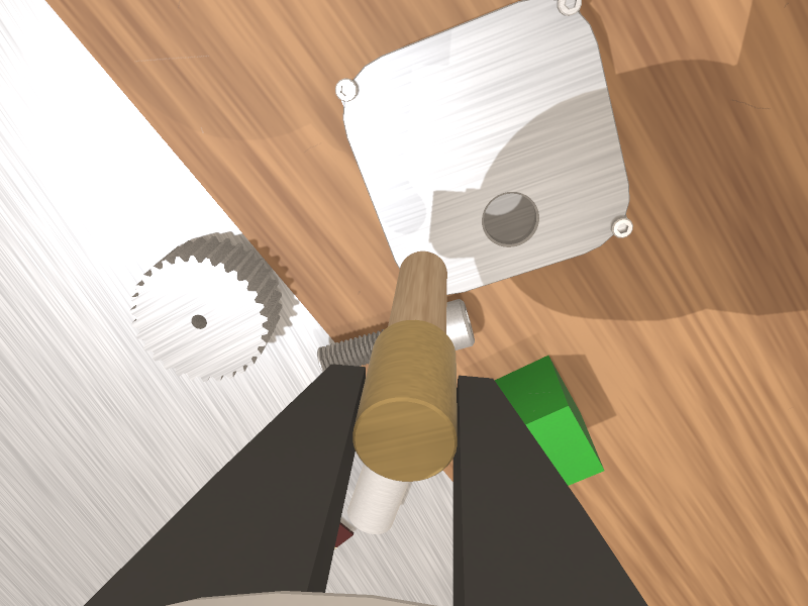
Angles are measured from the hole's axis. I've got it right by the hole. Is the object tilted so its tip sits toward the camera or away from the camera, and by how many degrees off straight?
Tip toward the camera, 2°
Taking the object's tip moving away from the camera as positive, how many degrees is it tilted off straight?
-2°
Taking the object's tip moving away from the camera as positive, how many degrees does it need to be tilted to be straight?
2°
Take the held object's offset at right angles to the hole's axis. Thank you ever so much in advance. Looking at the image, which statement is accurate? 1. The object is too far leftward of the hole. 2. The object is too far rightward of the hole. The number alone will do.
1
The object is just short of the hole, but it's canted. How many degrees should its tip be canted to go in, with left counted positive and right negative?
+3°
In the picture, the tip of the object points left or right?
right
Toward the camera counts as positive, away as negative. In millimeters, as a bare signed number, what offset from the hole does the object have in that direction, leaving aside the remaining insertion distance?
-1.4
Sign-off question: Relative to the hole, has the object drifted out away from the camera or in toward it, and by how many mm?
Out away from the camera, 1.4 mm
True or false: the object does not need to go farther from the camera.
True
